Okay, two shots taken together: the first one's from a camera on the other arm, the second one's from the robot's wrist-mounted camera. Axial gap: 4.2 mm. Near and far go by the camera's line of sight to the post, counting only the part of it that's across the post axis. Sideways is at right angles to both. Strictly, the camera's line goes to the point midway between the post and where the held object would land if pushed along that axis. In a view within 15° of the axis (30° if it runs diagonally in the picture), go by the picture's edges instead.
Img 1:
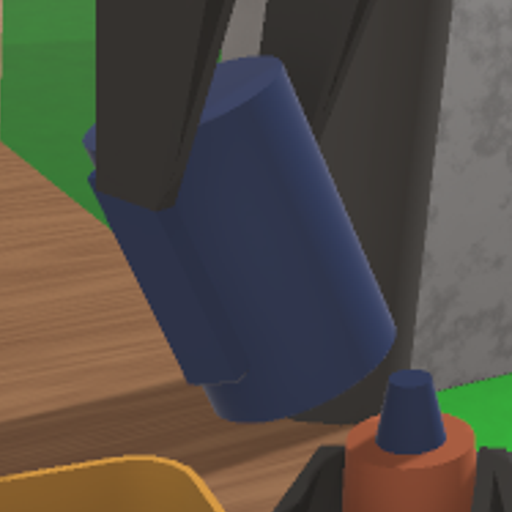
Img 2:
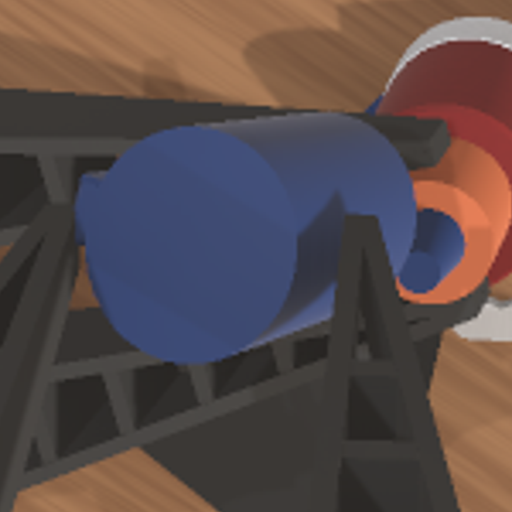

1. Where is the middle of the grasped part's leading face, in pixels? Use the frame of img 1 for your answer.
x=305, y=366

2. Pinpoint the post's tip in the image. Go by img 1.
x=410, y=378

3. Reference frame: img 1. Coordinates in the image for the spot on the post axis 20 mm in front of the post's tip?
x=409, y=204

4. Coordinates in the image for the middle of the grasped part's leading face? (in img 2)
x=324, y=212

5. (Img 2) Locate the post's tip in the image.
x=418, y=272

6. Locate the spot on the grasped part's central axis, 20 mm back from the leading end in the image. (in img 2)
x=242, y=231

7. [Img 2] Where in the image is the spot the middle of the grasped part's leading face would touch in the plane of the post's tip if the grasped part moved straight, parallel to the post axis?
x=332, y=195

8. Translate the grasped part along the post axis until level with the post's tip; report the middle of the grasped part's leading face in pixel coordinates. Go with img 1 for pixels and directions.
x=306, y=403

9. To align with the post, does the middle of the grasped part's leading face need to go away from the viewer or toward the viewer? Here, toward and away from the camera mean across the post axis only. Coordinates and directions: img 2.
Away

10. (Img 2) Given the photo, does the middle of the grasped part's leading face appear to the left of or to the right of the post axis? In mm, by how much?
11 mm left

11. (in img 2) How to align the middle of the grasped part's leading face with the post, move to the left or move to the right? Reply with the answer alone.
Right

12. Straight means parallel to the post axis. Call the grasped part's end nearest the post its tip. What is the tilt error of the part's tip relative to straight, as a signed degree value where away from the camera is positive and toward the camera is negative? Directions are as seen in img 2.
+13°

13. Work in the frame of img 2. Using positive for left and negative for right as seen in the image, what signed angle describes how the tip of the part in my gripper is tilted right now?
-16°

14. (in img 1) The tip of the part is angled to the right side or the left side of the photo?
It is angled to the right side.

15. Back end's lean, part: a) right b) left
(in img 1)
b

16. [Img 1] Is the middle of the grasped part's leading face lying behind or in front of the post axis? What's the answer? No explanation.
In front
